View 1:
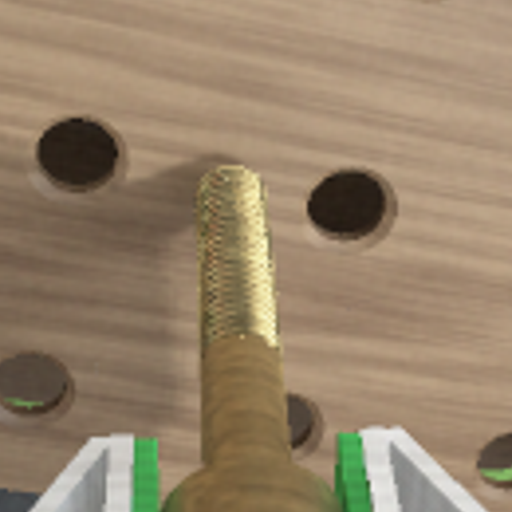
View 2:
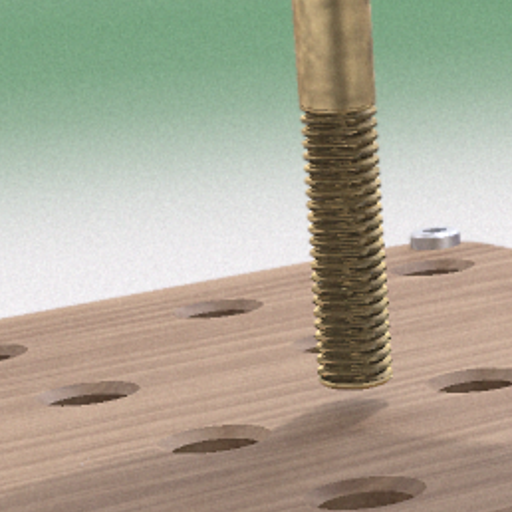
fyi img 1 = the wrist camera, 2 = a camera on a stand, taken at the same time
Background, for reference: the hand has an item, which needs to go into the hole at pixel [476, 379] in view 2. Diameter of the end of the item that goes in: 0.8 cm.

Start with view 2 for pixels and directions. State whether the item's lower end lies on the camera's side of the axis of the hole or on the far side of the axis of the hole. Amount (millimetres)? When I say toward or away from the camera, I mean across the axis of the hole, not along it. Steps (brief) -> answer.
View 2: leading end at [355, 379], hole at [476, 379]
View 1: leading end at [230, 194], hole at [348, 211]
Let g be the gap along the axis, d the offset away from view 2's camera, and s the offset to the right in view 2
s ≈ -12.7 mm
In view 2 it looks 1.3 mm out along the axis: 0.97 g + 0.22 d = 1.3
In view 1 it looks -11.7 mm across the axis (right is positive): 0.86 d + 0.51 s = -11.7
Solving: g = 2.7 mm, d = -6.1 mm
Answer: 6.1 mm to the camera's side
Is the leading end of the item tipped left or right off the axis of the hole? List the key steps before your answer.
Leading end at [355, 379]
30 mm back along its center line: [337, 99]
If it were straight, that would be at [326, 95]
The difference has a component of 11.3 px right
At about 9.97 px/mm, that's 11.3 / 9.97 = 1.1 mm
Its back end leans asin(1.1 / 30) = 2° that way, so its leading end points left
Answer: left
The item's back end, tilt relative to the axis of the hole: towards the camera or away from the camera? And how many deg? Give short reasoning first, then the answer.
If it were straight, the item would be seen about 77° from end-on
It's seen about 72° from end-on
Its back end leans 77 - 72 = 5° towards the camera, so its leading end points away from the camera
Answer: 5° towards
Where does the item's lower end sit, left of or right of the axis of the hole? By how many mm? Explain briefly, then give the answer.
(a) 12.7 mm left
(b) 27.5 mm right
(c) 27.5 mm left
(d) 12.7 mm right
Leading end at [355, 379], hole at [476, 379]
Gap along the axis ≈ 2.8 mm
Pushed straight in, it lands at [358, 404]
Its miss has a component of 120.3 px left
Scale that way ≈ 9.5 px/mm
Offset = 120.3 / 9.5 = 12.7 mm
Answer: a
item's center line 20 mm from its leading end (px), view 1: [237, 305]
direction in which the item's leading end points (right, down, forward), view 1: [-0.04, -0.59, 0.81]
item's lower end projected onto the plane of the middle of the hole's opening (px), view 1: [229, 182]
